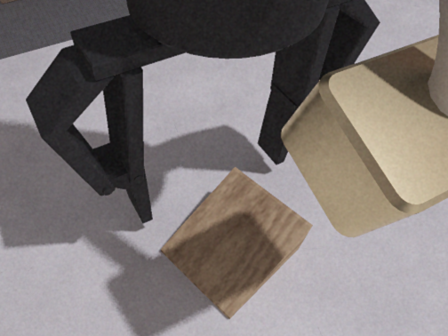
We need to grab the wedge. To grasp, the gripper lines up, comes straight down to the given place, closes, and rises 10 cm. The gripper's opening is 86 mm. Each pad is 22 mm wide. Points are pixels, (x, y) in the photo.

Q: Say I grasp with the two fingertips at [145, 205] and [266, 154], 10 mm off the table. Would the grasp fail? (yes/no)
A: yes
